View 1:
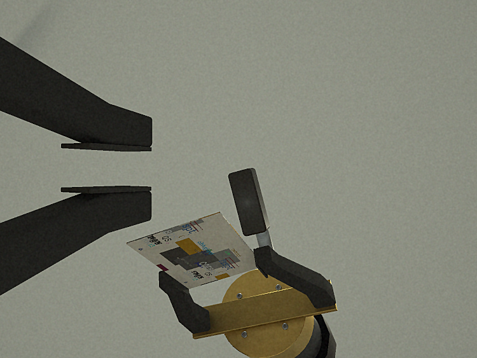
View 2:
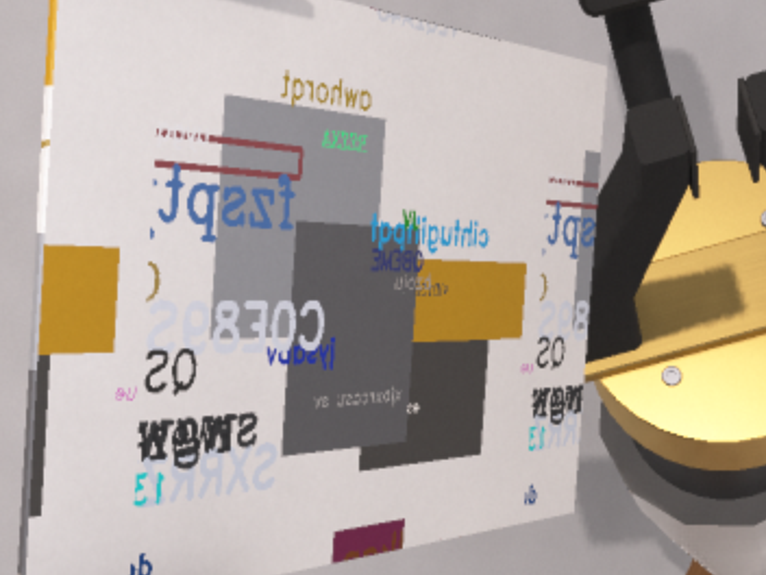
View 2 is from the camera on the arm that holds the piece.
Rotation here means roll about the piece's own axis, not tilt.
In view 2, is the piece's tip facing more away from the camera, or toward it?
Away
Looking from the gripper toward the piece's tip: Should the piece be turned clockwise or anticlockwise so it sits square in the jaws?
Anticlockwise
